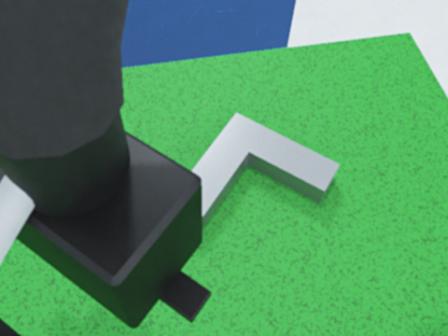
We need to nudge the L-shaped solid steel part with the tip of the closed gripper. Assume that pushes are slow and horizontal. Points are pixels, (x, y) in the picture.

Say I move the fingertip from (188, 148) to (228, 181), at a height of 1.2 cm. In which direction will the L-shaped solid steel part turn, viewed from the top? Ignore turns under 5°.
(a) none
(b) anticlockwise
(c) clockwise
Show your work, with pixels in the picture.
In the picture, it goes mostly right.
The center of mass is at (248, 167).
The push's line passes below the center of mass.
Pushing right, below the center of mass, turns it counterclockwise.
Answer: b
